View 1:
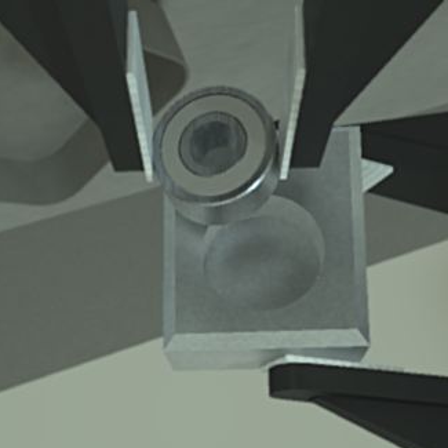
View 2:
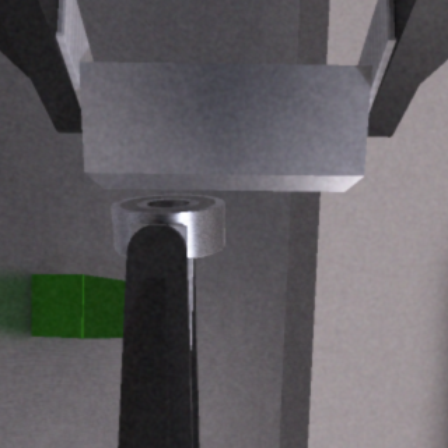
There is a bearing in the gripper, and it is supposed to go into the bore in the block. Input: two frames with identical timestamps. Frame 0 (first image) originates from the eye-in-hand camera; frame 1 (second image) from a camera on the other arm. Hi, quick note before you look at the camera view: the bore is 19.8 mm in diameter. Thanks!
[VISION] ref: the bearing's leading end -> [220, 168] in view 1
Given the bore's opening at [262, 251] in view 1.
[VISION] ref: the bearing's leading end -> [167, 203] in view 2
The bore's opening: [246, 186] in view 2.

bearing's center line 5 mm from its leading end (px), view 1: [215, 152]
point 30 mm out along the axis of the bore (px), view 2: [242, 364]
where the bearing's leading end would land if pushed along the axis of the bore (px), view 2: [167, 183]
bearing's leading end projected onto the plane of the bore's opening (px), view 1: [221, 178]

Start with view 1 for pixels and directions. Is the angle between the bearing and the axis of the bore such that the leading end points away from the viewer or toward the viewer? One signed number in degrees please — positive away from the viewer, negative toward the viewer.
2

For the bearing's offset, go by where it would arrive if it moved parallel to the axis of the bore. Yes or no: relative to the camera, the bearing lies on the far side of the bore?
Yes

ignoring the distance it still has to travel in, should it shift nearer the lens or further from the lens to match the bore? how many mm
nearer the lens, 13 mm

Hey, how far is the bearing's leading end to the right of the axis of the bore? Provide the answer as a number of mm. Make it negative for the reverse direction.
-6

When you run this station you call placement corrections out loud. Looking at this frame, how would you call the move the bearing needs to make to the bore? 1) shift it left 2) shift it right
2

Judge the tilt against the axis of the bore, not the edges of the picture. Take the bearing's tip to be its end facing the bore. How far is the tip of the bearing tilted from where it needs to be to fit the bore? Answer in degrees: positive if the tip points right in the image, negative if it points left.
+6°

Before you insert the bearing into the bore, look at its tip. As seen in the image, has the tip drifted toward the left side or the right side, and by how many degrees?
The right side, 6 degrees
